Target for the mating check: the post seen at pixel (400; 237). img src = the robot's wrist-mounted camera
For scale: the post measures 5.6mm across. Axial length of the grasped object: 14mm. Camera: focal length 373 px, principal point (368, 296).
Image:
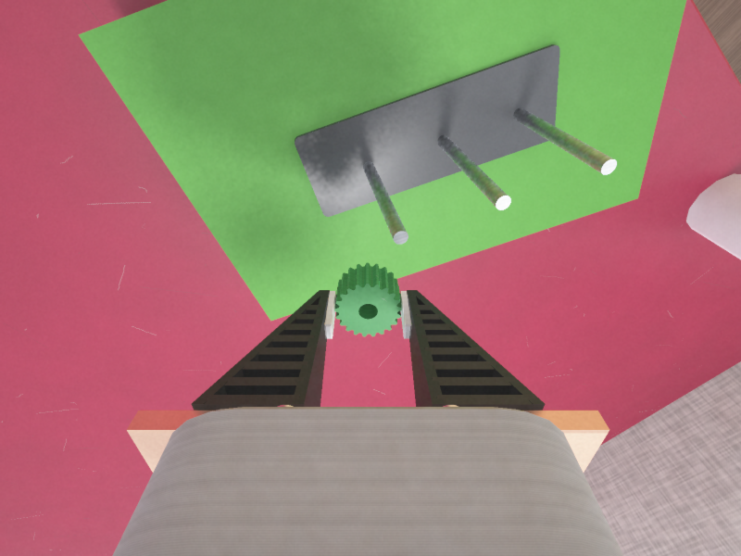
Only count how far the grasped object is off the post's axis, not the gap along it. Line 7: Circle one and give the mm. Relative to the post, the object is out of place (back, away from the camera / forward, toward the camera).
Back, away from the camera, 15.9 mm
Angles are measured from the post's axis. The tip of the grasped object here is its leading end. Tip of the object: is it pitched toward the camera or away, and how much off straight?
Away, 8°
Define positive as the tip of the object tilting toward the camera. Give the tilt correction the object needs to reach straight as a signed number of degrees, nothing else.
8
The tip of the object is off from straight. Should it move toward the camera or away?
toward
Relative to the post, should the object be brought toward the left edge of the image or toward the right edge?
It should be brought toward the right edge.
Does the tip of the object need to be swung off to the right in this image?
No.
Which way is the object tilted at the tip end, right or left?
Right
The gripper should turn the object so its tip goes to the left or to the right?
So the tip goes to the left.
